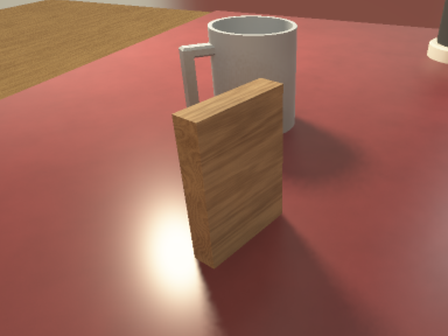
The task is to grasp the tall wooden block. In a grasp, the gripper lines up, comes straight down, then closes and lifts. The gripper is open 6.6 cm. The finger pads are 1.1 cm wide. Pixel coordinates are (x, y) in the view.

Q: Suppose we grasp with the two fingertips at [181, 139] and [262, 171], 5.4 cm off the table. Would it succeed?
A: Yes
